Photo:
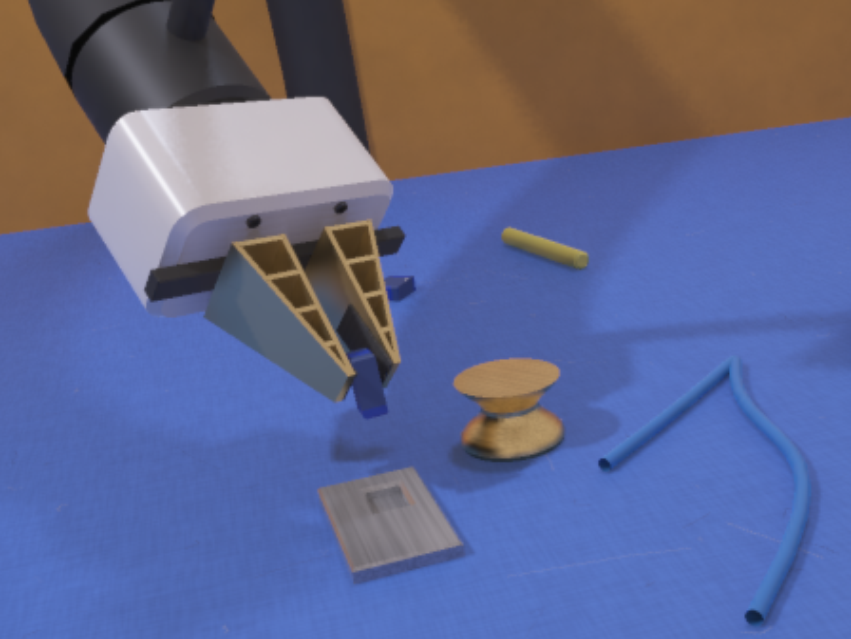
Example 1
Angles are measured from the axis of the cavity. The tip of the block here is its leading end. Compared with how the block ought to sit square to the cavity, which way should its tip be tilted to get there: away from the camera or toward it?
Away from the camera
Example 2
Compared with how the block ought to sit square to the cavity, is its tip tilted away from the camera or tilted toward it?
Toward it
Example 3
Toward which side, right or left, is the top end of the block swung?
left
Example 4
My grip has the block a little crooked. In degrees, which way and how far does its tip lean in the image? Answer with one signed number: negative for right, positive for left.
-5°
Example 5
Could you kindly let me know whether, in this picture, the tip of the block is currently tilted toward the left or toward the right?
The tip is tilted toward the right.
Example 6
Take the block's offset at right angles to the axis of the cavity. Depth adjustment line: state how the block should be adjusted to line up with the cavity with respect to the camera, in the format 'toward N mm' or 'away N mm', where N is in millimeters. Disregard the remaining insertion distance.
toward 5.6 mm
